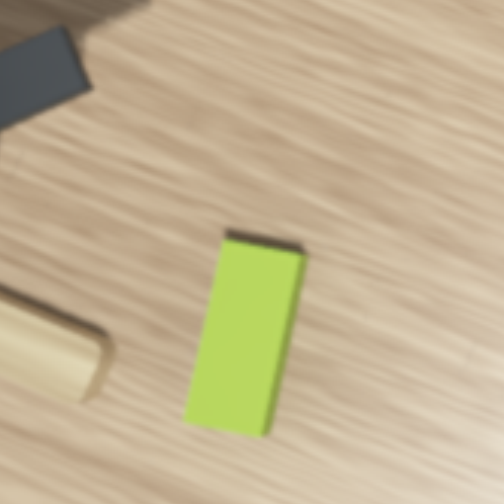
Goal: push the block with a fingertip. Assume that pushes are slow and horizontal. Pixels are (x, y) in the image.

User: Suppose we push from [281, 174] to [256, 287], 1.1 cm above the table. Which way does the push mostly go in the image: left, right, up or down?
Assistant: down

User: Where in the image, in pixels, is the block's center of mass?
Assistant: [247, 337]

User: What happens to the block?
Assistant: It slides along with almost no turn.
